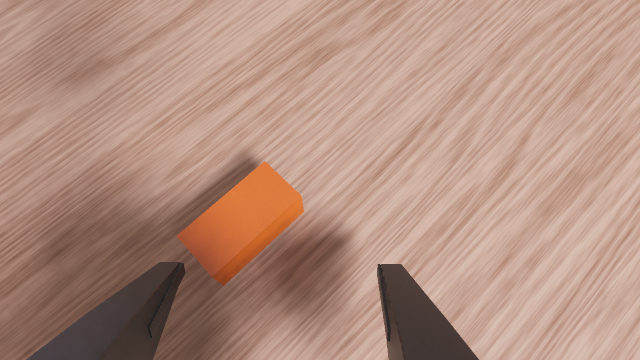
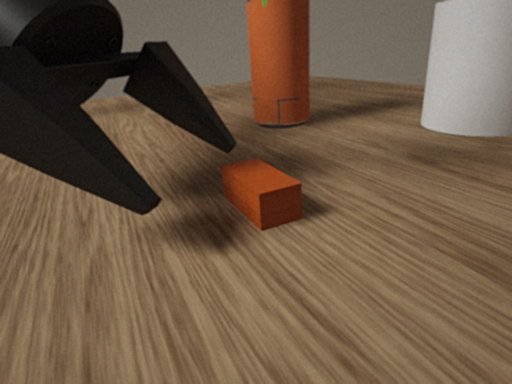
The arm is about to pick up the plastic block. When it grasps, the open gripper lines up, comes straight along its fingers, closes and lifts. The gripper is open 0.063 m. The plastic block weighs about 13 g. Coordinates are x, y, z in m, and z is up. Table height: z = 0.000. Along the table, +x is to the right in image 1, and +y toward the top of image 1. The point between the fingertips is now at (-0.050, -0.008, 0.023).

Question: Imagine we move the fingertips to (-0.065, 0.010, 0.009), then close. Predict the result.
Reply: It's held firmly, and lifts cleanly.
